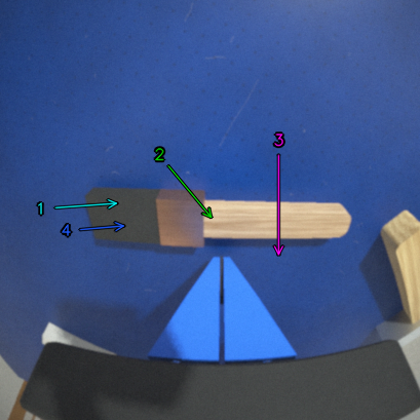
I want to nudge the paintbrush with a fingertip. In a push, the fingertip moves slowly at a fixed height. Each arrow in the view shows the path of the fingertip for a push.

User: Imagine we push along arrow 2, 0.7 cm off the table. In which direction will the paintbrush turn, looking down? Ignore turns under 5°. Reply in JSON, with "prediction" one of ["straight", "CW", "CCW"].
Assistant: {"prediction": "straight"}
